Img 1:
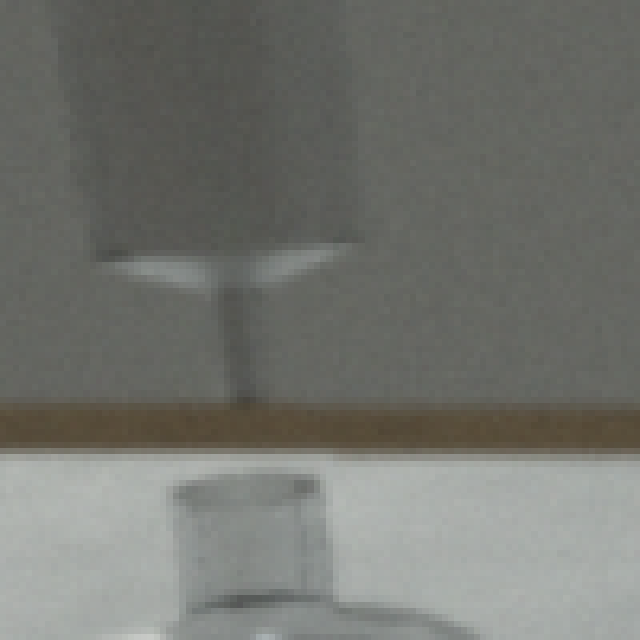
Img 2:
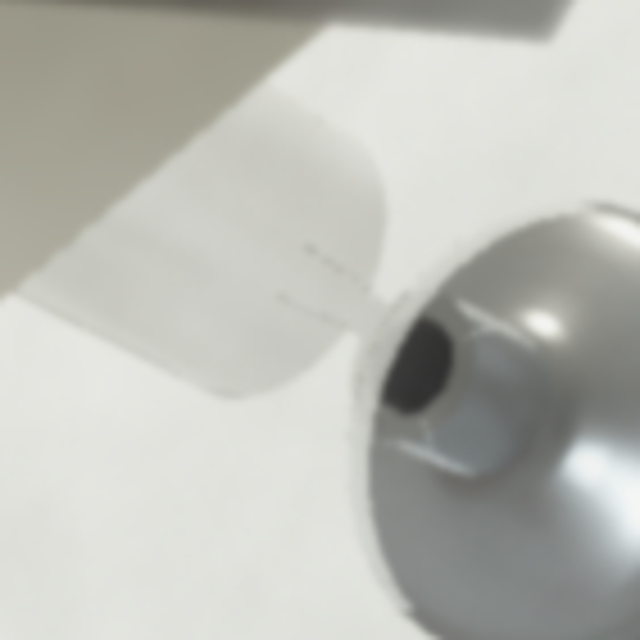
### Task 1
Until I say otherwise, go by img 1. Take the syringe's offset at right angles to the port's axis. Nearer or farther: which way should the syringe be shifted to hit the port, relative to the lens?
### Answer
Nearer

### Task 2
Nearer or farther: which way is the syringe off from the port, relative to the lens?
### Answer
Farther

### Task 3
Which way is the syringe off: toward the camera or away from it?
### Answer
Away from the camera, 2.0 mm.

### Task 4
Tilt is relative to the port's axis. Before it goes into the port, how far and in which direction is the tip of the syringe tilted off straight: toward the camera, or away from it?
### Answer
4° toward the camera

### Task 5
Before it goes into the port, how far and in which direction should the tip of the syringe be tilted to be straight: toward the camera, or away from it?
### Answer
4° away from the camera

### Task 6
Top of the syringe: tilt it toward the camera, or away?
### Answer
Toward
